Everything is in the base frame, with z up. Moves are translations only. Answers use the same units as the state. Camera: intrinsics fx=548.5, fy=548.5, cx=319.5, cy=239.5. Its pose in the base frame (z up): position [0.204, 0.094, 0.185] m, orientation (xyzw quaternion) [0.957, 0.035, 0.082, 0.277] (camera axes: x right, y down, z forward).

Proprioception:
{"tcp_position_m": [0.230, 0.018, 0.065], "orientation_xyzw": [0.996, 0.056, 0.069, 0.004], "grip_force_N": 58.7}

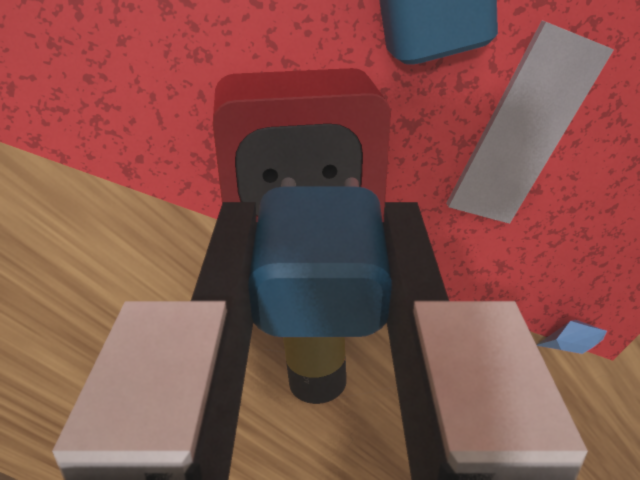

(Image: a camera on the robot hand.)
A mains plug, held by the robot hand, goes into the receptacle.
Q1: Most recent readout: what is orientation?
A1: [0.996, 0.056, 0.069, 0.004]
